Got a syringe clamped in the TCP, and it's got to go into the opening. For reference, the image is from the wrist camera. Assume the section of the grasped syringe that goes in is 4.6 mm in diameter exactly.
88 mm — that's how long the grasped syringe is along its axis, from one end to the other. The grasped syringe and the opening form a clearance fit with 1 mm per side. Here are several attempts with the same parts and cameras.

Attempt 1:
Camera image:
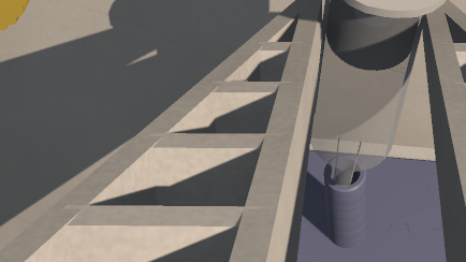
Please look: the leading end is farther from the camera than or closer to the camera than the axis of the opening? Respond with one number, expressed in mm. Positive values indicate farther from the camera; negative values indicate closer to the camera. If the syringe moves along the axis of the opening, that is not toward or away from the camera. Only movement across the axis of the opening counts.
-3
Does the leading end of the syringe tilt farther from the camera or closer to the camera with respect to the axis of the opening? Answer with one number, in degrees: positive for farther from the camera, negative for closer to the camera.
1.5
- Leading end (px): (342, 179)

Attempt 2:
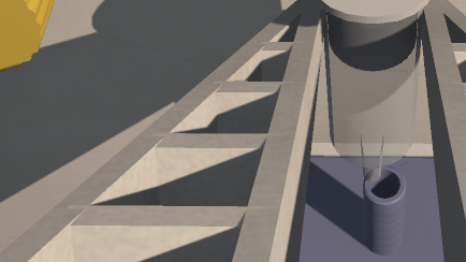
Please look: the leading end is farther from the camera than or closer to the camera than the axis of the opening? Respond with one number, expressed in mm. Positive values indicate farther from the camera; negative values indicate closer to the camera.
1
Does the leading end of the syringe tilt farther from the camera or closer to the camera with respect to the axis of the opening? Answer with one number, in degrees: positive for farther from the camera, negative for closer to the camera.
0.0
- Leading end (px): (371, 173)

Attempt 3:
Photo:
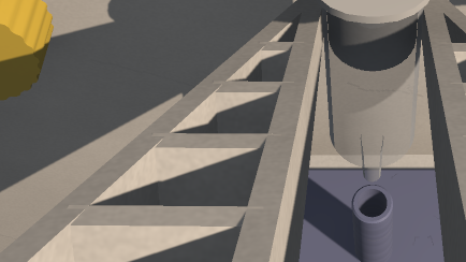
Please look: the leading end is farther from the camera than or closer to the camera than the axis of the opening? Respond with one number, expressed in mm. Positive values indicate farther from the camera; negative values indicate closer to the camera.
1
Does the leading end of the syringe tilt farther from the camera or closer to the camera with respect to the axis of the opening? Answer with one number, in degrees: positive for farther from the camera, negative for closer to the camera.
-2.1
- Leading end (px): (371, 173)

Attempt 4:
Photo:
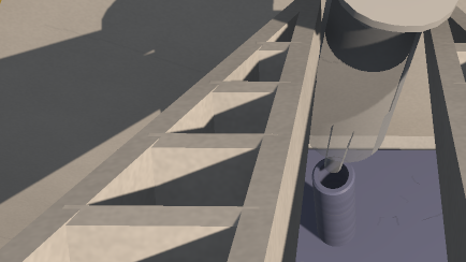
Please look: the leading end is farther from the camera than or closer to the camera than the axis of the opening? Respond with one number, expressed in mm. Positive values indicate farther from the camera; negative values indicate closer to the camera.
1
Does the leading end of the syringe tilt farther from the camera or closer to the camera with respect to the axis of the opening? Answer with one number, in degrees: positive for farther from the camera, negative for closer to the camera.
2.8
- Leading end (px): (332, 164)
